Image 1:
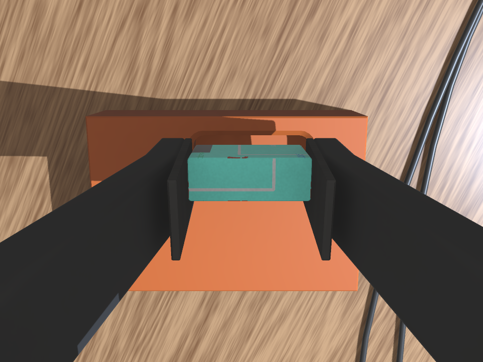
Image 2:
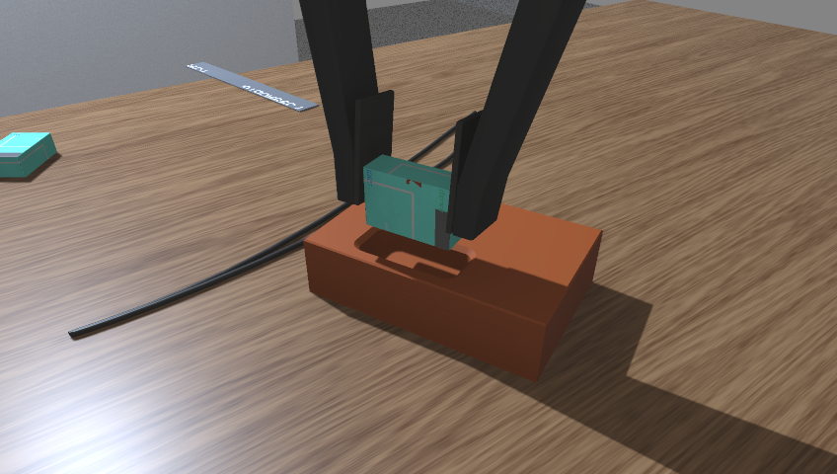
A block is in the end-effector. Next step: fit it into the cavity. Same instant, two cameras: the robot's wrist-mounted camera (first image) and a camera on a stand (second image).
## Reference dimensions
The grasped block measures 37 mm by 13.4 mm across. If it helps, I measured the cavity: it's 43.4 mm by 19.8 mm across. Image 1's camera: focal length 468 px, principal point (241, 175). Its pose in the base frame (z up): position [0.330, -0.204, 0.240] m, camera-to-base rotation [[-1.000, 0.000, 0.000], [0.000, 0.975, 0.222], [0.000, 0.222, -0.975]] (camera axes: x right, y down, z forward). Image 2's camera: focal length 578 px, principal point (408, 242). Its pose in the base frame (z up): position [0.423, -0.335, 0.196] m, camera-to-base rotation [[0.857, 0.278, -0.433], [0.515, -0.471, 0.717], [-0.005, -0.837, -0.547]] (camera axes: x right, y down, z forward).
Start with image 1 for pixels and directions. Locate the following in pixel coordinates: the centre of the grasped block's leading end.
(248, 163)

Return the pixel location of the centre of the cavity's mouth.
(251, 162)

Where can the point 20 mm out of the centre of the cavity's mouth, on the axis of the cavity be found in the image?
(252, 174)

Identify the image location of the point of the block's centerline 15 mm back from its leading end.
(249, 172)

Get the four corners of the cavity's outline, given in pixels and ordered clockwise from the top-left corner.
(192, 136), (310, 136), (308, 188), (193, 188)

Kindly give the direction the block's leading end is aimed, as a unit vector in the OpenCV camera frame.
[0.00, -0.22, 0.98]

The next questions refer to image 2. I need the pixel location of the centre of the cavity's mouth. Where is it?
(413, 248)

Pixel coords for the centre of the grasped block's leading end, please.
(414, 229)

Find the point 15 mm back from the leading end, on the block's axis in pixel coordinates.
(414, 194)

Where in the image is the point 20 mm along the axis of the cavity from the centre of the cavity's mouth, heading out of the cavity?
(413, 204)

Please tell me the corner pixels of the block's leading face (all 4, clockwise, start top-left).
(365, 224), (383, 209), (465, 234), (449, 251)

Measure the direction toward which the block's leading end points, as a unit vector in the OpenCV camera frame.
[0.01, 0.84, 0.55]

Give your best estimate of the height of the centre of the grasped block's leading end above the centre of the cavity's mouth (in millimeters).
10 mm

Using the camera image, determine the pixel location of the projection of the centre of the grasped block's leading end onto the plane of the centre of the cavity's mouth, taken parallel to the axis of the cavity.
(414, 251)

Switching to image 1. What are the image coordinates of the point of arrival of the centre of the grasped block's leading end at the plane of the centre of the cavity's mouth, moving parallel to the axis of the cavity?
(247, 158)

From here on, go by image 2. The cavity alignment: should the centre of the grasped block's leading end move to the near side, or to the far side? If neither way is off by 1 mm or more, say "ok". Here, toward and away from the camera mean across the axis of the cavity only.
far side

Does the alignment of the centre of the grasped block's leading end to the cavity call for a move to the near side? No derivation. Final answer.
no

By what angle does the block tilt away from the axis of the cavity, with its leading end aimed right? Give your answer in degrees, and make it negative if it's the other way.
0.1

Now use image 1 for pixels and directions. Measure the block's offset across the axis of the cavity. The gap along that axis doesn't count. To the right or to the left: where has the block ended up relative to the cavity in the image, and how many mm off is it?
To the left, 1 mm

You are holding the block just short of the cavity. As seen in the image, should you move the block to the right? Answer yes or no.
Yes

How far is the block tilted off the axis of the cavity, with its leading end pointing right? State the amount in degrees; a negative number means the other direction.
0.0

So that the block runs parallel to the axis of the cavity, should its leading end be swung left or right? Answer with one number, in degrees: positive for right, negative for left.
0.0
